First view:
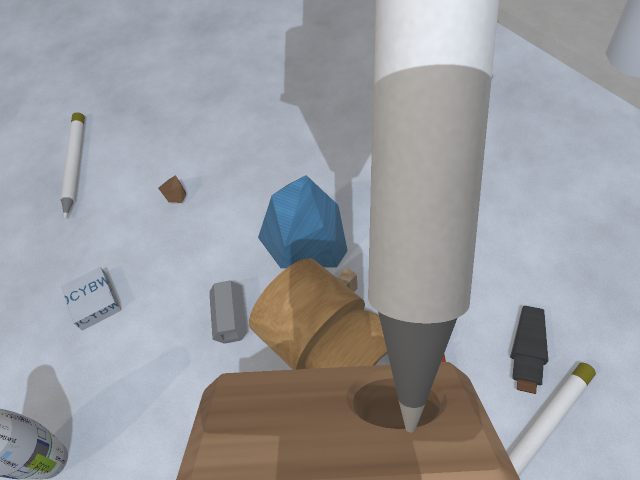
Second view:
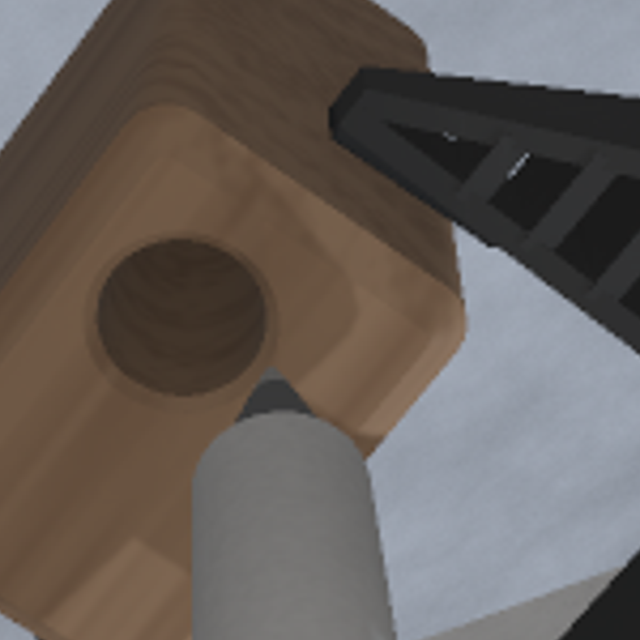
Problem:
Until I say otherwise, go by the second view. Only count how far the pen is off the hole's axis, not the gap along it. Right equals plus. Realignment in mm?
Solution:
-6.0 mm
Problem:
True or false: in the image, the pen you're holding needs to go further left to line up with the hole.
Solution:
True
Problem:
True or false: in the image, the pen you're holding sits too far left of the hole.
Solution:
False
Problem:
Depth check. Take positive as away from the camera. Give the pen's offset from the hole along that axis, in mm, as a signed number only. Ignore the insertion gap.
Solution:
+2.9
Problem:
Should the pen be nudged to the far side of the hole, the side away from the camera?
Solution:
No
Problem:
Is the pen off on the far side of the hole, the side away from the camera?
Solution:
Yes
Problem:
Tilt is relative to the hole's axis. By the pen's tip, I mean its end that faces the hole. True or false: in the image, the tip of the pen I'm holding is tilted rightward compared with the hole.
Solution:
False
